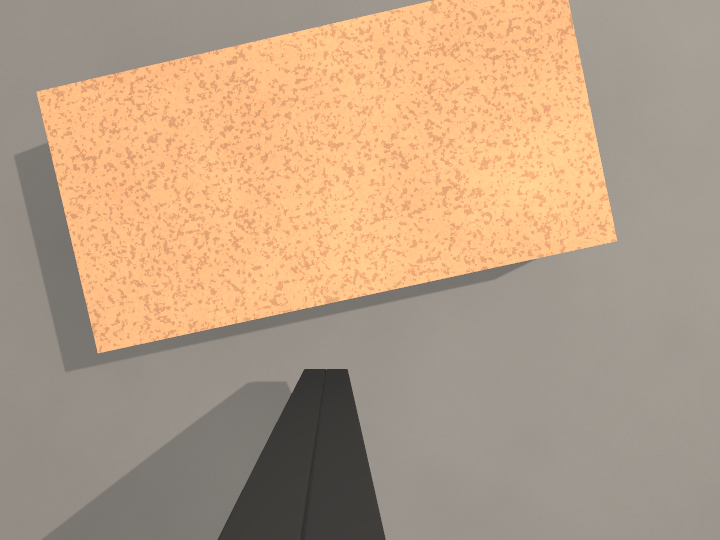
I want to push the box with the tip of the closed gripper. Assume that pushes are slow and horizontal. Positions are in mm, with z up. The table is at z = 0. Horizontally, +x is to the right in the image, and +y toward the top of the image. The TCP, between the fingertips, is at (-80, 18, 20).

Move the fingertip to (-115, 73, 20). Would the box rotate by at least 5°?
Yes

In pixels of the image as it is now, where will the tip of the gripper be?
(175, 143)

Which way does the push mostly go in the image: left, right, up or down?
up

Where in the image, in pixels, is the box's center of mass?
(330, 174)

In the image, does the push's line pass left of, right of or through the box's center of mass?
Left of it

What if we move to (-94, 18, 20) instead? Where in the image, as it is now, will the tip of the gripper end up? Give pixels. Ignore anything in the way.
(268, 381)

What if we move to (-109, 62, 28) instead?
(189, 187)
